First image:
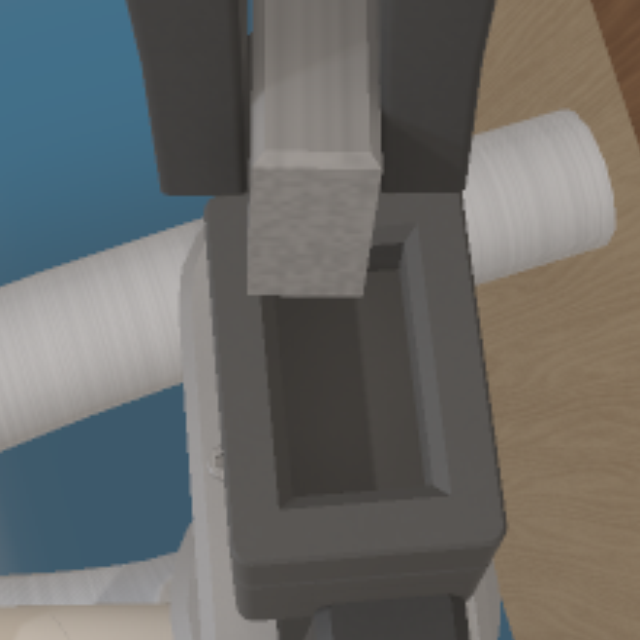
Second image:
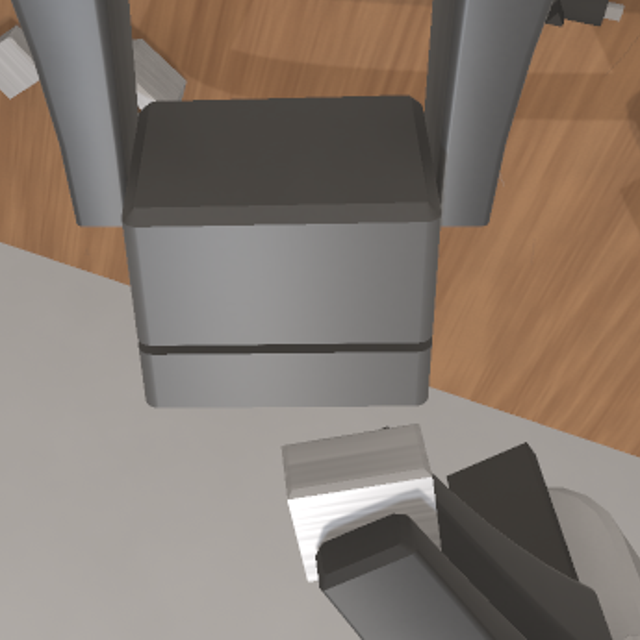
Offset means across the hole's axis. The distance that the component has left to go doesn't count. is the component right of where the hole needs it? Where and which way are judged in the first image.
no
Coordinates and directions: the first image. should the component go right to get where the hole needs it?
yes
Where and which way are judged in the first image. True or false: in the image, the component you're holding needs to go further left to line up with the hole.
False
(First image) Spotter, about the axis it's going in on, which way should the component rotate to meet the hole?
Counterclockwise
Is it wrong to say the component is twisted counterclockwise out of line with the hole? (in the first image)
Yes
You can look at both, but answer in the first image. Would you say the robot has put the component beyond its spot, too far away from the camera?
Yes
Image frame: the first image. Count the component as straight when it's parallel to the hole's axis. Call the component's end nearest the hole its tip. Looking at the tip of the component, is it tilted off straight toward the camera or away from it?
Toward
